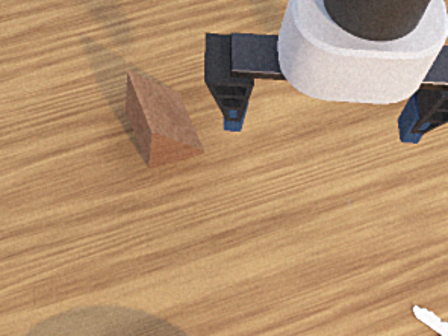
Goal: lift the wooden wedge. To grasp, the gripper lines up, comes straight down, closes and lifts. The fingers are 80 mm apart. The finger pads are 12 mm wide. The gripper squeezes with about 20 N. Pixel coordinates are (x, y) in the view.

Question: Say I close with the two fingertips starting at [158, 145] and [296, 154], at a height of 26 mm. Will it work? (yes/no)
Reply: no
